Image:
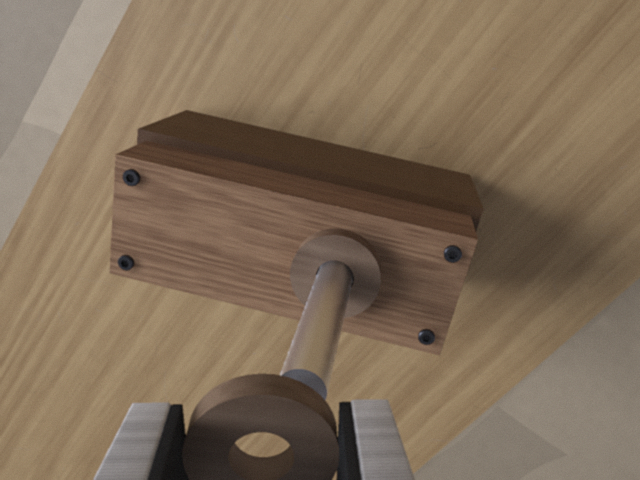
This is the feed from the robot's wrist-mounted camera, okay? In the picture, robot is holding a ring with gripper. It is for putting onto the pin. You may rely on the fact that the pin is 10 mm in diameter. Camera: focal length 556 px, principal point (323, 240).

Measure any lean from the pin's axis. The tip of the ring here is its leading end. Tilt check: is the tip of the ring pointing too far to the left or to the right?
left
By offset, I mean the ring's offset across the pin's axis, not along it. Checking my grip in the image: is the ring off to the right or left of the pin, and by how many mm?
Left, 4.2 mm
